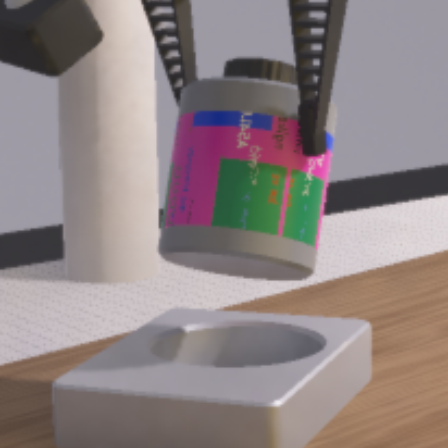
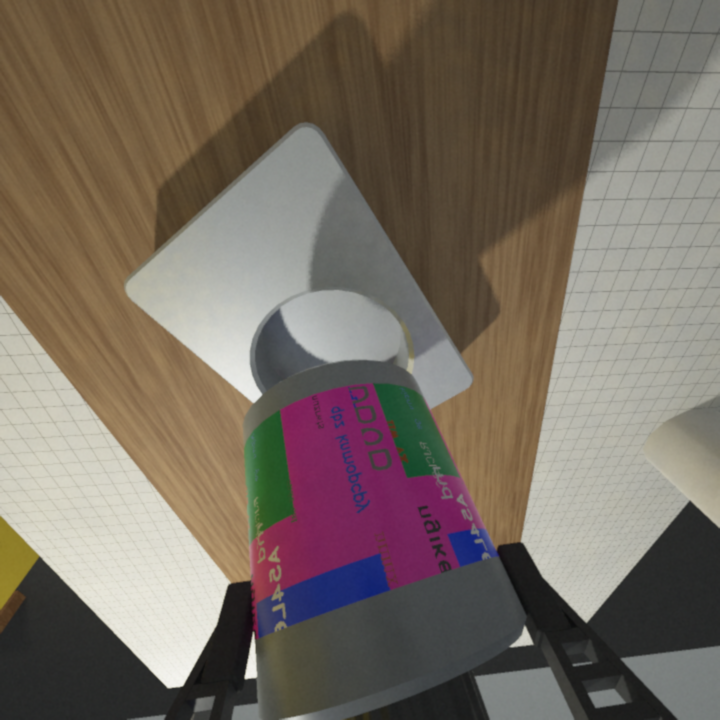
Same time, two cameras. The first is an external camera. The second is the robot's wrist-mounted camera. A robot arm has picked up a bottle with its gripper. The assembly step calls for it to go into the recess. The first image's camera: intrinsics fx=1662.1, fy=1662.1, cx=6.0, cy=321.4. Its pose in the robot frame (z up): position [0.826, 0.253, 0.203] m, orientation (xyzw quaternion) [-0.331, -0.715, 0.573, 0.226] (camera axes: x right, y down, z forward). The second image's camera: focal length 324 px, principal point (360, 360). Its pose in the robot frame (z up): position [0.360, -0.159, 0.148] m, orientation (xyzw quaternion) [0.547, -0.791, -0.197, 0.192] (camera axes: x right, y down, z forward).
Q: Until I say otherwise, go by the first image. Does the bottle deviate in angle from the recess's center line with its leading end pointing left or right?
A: Left
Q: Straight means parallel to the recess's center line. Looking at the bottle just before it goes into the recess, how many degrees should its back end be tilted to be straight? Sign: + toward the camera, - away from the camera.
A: +20°
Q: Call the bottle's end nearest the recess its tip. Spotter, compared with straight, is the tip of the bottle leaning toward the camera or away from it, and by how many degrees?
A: Toward the camera, 20°
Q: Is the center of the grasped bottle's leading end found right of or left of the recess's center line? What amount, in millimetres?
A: 0.2 mm right
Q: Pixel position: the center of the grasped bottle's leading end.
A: (234, 267)
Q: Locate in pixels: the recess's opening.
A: (235, 342)
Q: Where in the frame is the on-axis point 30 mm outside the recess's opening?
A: (234, 271)
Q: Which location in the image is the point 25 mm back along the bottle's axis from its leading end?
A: (243, 206)
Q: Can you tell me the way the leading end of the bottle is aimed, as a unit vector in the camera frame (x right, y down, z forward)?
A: [-0.16, 0.98, -0.08]
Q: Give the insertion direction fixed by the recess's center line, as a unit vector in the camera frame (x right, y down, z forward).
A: [0.05, 0.97, 0.24]
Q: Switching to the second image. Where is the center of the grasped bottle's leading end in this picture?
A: (334, 412)
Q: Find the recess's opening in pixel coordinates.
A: (333, 366)
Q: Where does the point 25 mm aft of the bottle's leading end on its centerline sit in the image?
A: (351, 479)
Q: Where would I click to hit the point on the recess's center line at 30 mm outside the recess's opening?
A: (335, 409)
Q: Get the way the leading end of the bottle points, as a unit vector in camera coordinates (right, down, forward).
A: [-0.27, -0.76, 0.60]
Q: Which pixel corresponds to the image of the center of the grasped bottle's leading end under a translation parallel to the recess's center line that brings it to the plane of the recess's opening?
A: (333, 366)
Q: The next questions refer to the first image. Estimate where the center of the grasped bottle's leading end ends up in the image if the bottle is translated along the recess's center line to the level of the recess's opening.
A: (236, 343)
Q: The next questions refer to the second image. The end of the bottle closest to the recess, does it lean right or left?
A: It leans left.
